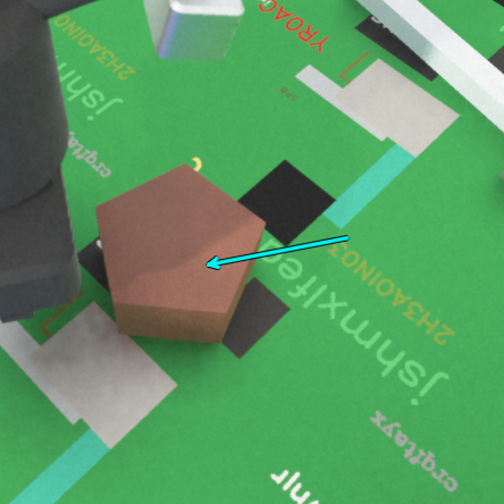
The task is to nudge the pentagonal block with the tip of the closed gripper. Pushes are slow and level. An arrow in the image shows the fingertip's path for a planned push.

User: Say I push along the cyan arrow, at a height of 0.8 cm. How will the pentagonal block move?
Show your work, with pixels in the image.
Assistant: The push goes from [347, 238] to [208, 264].
In the image, it goes mostly left.
The center of mass is at [176, 258]. Projected to the push's height, it's at [176, 268].
The push's line passes through the center of mass.
Pushing left, through the center of mass, slides it with almost no turn.
Answer: It slides along with almost no turn.
